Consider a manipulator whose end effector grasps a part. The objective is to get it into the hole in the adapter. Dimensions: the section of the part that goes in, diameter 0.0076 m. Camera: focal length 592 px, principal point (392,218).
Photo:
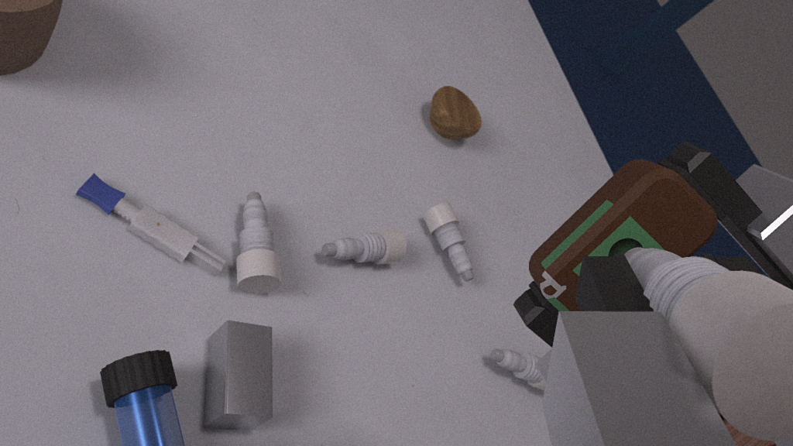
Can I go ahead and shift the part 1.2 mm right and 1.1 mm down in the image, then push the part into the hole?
Yes. It's already straight, so go ahead.

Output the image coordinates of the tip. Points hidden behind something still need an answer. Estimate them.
(634,261)

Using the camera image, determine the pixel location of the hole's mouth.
(626,255)

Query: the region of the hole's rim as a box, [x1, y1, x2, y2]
[608, 238, 644, 272]

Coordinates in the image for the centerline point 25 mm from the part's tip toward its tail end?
(688,300)

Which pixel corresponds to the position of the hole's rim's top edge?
(628,238)

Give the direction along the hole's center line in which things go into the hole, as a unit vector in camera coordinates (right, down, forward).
[0.02, -0.24, 0.97]

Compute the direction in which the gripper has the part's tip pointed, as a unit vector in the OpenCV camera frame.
[0.00, -0.22, 0.97]

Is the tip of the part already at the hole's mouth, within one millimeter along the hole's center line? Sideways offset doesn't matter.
no

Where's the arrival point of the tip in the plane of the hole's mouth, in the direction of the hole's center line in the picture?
(621,250)
